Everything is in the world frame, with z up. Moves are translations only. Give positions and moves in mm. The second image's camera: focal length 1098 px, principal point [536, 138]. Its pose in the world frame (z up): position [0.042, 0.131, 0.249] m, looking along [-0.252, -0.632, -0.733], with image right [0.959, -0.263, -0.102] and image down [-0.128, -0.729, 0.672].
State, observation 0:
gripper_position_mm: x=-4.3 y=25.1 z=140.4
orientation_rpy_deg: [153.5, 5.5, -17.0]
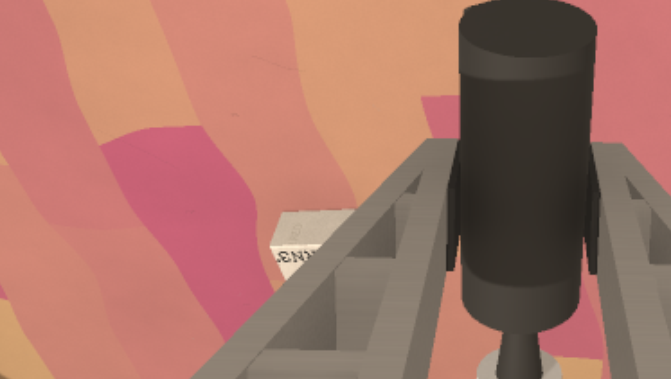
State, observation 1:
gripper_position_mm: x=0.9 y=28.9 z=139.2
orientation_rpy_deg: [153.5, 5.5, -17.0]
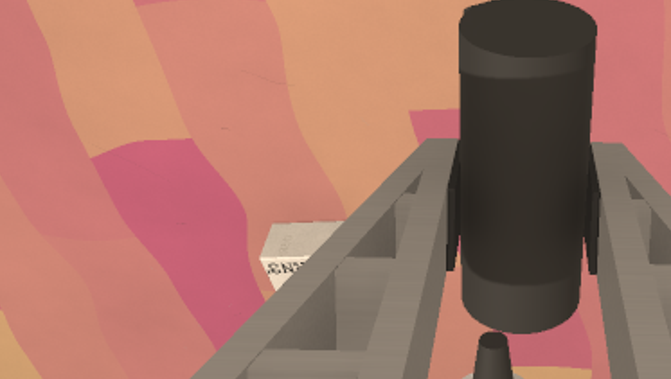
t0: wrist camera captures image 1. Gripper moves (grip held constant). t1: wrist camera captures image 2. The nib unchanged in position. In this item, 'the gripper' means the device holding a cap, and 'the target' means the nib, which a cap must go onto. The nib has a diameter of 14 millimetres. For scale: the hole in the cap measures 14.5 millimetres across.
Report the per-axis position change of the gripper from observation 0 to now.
x=5.2 y=3.8 z=-1.2
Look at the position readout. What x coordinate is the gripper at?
0.9 mm
